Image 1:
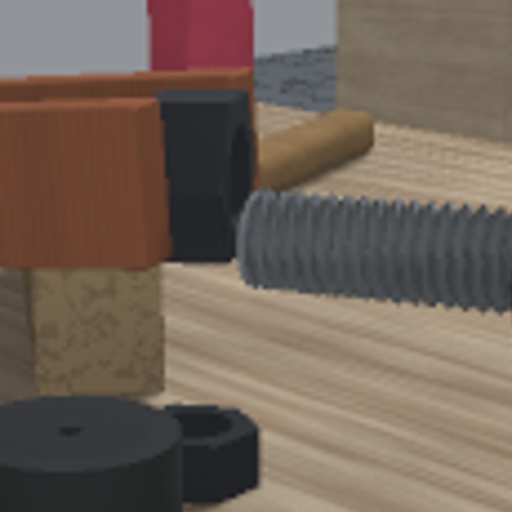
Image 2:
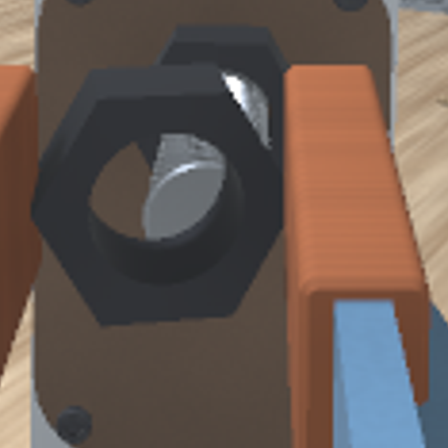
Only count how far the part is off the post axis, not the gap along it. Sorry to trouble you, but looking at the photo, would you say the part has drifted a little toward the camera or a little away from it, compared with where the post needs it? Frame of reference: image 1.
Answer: away
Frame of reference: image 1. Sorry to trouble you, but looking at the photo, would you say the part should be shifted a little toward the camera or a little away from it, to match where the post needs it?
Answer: toward
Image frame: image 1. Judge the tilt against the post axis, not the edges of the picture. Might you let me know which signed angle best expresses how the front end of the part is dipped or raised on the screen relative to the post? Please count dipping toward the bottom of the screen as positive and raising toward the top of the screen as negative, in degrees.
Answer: -2.7°
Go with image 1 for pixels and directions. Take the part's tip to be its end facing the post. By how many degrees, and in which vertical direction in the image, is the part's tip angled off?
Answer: 2.7° up
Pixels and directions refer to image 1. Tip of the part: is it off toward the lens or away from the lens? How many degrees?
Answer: Away from the lens, 10.6°
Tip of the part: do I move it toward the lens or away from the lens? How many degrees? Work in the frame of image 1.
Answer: Toward the lens, 10.6°
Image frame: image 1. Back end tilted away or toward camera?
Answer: toward
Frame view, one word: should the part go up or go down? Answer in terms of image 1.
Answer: down
